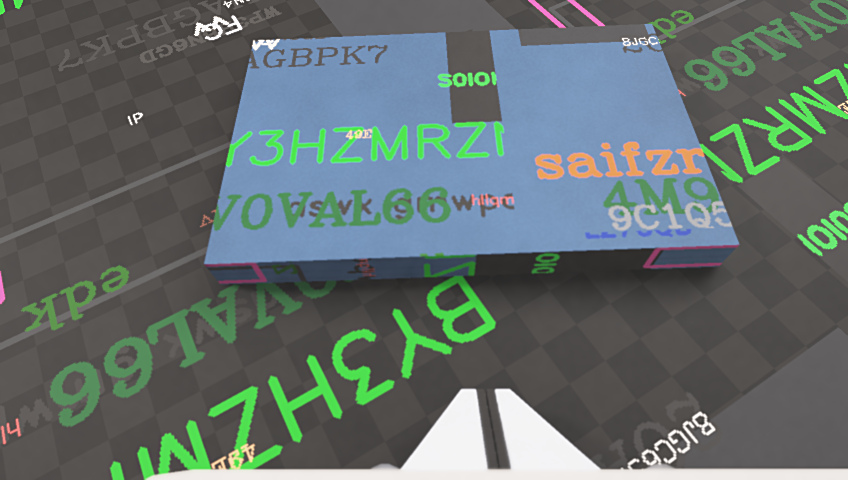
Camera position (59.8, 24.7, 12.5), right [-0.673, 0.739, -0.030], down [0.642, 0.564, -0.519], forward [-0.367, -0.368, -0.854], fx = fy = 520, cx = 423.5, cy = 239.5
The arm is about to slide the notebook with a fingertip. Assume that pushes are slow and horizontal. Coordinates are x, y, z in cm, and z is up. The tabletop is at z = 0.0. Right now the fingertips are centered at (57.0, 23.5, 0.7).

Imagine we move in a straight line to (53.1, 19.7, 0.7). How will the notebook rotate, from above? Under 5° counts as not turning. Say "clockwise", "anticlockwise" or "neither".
neither
